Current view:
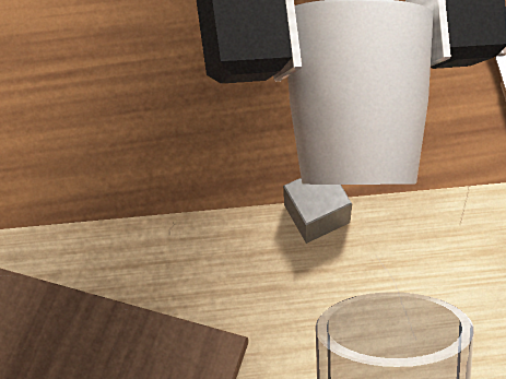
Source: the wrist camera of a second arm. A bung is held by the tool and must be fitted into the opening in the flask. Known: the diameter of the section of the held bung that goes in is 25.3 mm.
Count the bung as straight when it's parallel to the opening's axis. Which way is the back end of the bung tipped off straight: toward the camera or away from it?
The back end is tipped away from the camera.

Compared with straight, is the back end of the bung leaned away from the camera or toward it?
Away from the camera

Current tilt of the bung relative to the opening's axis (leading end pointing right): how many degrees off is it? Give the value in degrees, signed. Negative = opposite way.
0

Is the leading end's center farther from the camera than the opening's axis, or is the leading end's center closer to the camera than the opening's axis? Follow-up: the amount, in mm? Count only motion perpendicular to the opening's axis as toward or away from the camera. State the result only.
Farther, 4.1 mm

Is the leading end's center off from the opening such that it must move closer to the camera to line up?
Yes
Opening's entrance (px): [394, 324]
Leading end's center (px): [359, 183]
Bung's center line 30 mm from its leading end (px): [358, 15]
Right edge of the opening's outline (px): [461, 325]
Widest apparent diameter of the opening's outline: 135 px
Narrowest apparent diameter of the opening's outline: 62 px
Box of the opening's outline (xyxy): [327, 296, 462, 358]
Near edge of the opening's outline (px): [395, 358]
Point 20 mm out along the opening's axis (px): [396, 227]
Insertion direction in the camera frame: [0.00, 0.91, 0.41]
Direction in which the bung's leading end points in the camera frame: [0.00, 0.99, 0.13]
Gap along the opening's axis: 27.1 mm
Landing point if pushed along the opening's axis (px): [359, 314]
